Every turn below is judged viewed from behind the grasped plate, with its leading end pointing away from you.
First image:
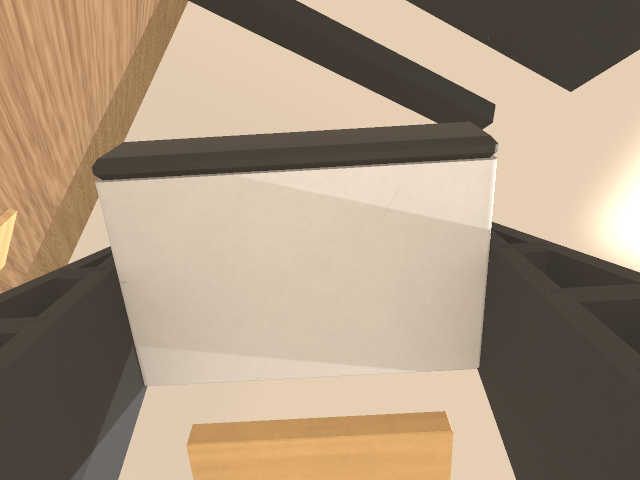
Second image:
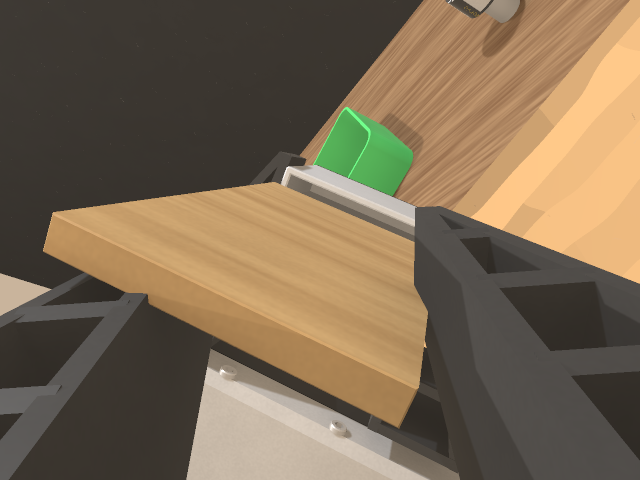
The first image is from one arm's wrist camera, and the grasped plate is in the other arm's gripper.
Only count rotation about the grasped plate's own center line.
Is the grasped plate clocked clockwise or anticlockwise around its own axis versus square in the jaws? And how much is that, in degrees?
26° clockwise

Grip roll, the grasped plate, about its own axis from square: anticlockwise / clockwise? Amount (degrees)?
26° clockwise

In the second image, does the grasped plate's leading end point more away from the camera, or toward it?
Away
